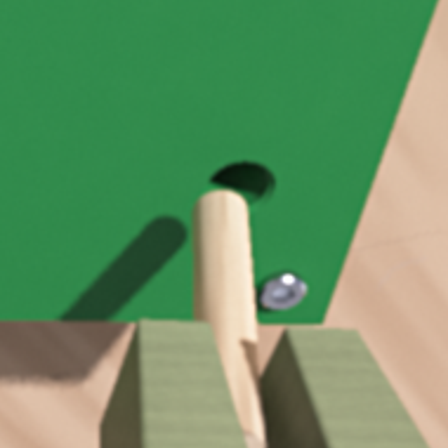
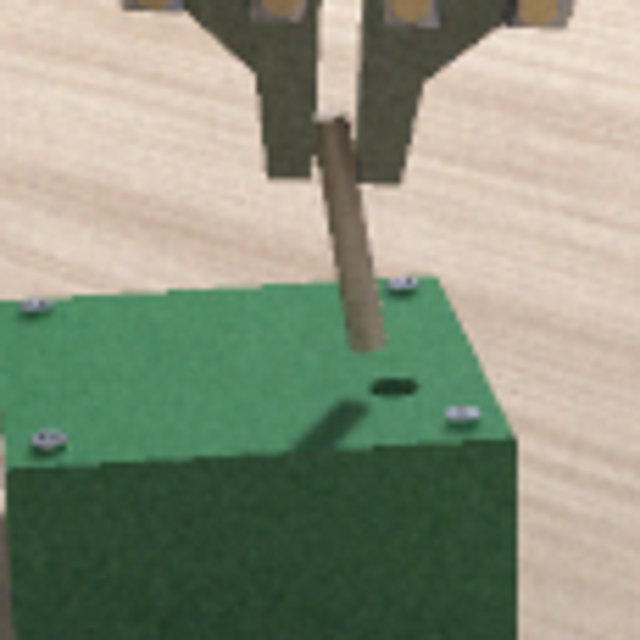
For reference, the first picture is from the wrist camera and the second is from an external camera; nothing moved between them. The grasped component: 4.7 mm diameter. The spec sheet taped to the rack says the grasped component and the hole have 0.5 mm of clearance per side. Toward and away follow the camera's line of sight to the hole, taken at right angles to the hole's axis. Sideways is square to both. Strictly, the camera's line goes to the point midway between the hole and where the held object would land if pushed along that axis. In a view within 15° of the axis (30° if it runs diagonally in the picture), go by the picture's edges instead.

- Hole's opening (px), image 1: (238, 189)
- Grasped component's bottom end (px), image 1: (219, 212)
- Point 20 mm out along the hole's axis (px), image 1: (279, 336)
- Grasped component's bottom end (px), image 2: (368, 346)
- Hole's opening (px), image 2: (392, 387)
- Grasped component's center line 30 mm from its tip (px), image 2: (328, 116)
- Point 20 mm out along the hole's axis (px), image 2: (390, 235)
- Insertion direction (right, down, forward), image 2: [0.04, 0.97, 0.25]
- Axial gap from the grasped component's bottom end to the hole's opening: 5.2 mm
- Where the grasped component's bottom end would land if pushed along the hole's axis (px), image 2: (368, 384)
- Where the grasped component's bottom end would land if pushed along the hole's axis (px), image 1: (210, 178)

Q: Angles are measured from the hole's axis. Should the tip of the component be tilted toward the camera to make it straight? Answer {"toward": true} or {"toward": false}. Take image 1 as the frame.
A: {"toward": true}

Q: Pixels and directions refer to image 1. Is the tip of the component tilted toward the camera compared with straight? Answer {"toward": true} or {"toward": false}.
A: {"toward": false}

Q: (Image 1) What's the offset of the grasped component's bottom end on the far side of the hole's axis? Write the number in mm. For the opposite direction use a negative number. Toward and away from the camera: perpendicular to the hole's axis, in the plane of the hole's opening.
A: -2.2

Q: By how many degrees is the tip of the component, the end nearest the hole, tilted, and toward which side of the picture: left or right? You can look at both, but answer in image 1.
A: 6° to the right

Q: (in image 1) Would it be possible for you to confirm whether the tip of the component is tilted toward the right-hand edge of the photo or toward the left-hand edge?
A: It is tilted toward the right-hand edge.

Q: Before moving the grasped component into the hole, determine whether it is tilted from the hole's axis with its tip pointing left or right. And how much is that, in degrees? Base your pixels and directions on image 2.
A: Right, 8°
